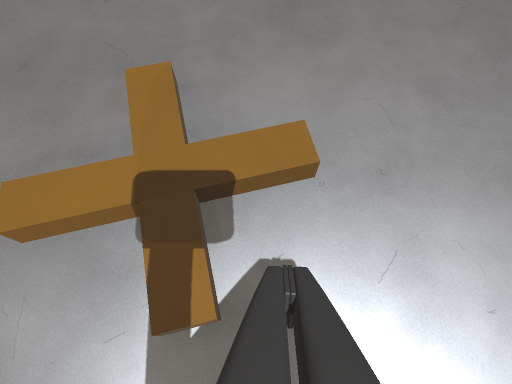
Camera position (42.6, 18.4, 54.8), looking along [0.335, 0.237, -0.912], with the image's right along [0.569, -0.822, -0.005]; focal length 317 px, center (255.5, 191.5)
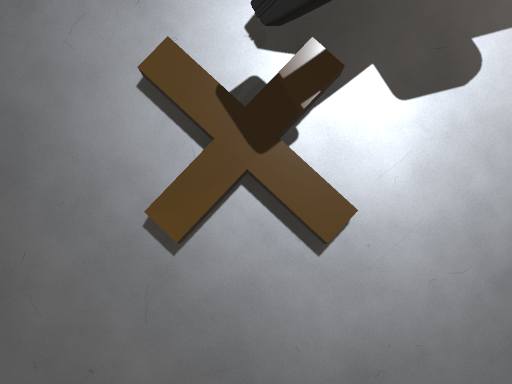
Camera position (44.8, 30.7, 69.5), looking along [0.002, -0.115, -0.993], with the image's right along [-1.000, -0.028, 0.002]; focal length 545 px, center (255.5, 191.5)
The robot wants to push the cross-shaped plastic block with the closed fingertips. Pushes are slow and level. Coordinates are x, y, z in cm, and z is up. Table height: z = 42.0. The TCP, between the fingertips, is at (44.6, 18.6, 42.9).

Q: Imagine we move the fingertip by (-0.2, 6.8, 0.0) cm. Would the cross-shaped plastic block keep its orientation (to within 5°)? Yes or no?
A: No

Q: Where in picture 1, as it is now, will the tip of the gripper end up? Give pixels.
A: (146, 189)

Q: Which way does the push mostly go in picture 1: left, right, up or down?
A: left

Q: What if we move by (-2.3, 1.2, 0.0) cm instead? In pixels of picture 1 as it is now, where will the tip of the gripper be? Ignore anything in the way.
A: (221, 317)

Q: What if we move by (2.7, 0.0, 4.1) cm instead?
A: (351, 175)
